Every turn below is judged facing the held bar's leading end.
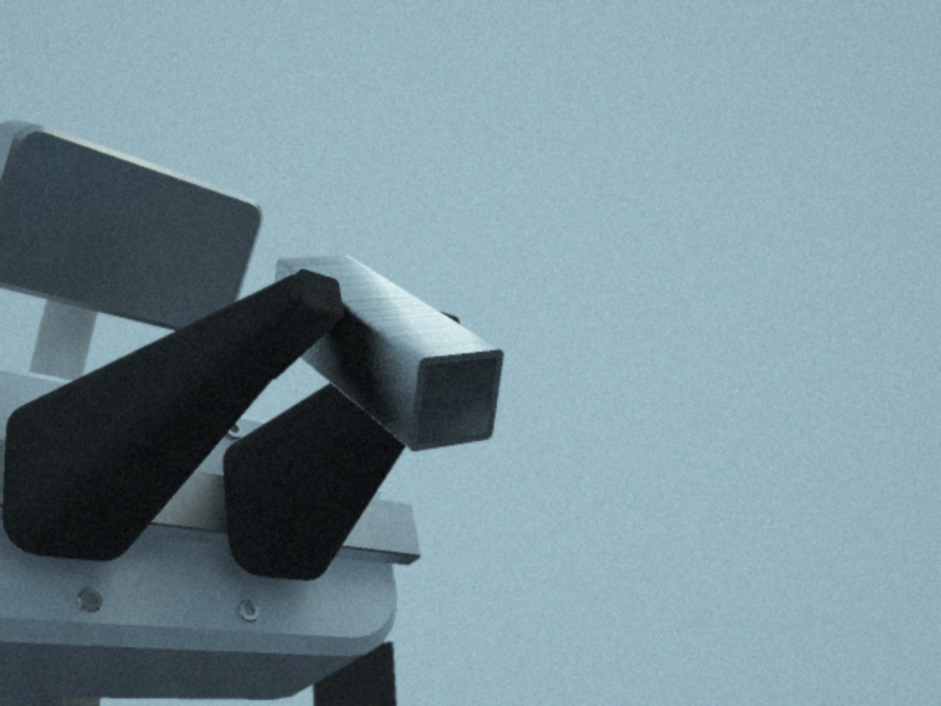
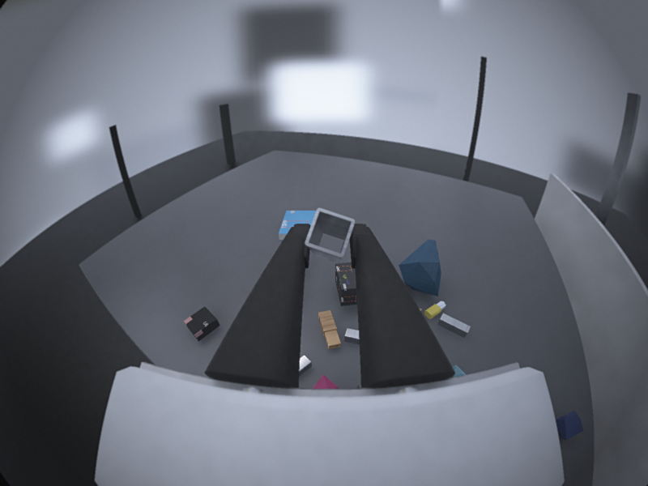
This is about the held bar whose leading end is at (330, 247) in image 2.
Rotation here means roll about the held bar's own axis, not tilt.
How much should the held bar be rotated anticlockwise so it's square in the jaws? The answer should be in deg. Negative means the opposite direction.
-19
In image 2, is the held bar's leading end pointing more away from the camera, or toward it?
Away
